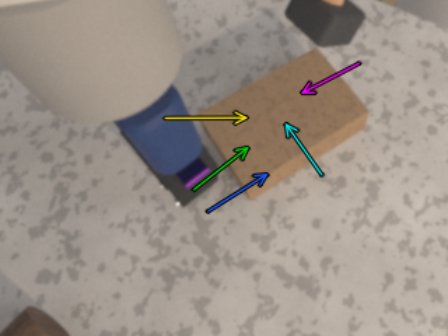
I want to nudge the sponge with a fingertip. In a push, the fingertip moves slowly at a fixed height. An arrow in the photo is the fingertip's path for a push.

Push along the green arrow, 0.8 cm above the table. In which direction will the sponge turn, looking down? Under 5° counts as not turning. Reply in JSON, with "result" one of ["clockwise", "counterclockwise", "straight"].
{"result": "straight"}
